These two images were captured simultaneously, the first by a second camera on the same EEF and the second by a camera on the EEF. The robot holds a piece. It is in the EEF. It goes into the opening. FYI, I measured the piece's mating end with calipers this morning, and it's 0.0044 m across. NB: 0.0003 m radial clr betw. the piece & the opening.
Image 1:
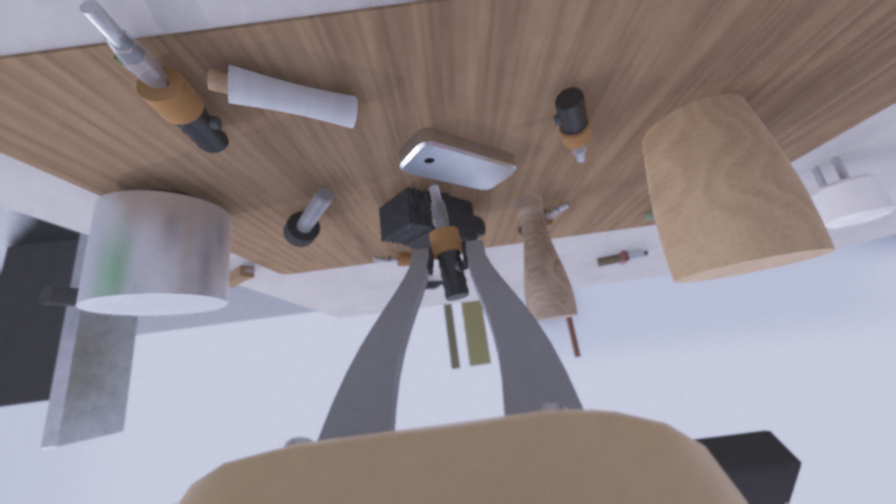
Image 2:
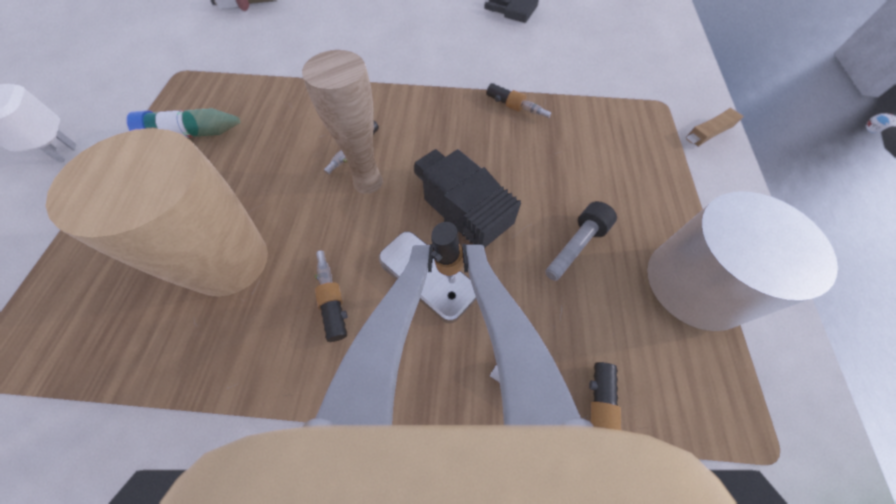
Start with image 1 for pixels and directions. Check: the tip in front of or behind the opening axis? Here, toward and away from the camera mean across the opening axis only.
behind
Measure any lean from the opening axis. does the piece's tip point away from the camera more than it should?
yes
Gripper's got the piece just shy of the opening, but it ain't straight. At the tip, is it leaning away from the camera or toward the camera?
Away
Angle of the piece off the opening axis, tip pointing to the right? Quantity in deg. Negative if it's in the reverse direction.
-4.1
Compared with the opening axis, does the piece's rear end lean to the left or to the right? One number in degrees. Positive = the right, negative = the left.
4.1
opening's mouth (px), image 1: x=429, y=160
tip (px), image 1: x=433, y=187
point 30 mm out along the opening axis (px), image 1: x=437, y=220
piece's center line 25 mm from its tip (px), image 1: x=444, y=235
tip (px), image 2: x=452, y=279
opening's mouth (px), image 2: x=451, y=295
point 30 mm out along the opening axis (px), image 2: x=453, y=272
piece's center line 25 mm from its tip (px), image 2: x=449, y=261
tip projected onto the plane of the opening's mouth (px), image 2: x=451, y=288
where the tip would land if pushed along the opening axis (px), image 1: x=430, y=165
